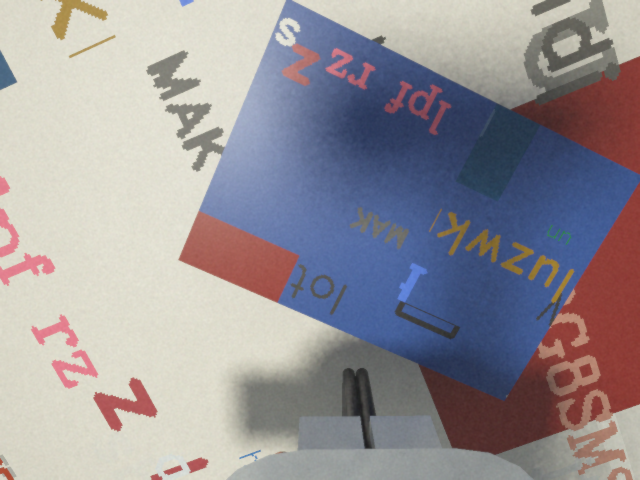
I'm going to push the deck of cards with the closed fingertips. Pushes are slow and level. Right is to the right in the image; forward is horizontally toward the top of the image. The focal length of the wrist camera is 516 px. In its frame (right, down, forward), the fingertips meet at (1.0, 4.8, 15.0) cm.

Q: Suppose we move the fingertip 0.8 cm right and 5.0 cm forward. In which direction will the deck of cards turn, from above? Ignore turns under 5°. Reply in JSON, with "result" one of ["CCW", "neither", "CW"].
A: {"result": "neither"}

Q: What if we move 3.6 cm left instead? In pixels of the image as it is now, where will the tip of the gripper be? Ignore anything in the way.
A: (232, 404)
